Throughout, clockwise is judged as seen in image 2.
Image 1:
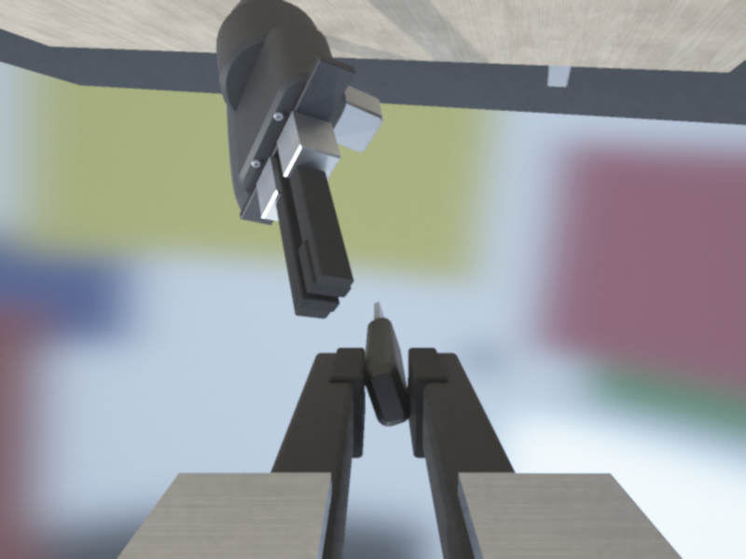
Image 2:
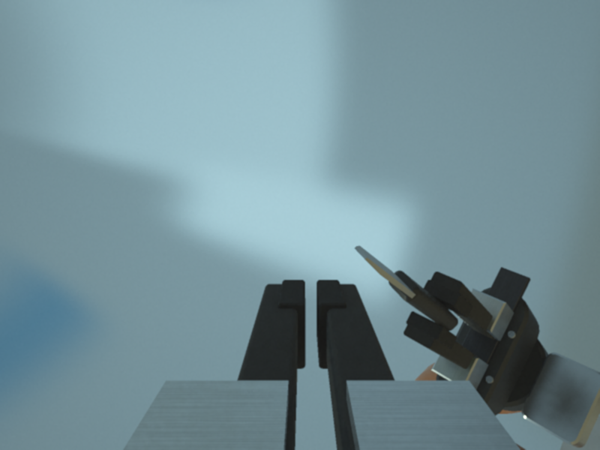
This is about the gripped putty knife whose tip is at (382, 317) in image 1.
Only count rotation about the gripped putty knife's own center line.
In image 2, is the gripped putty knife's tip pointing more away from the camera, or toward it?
toward
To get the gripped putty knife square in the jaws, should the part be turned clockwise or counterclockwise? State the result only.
counterclockwise
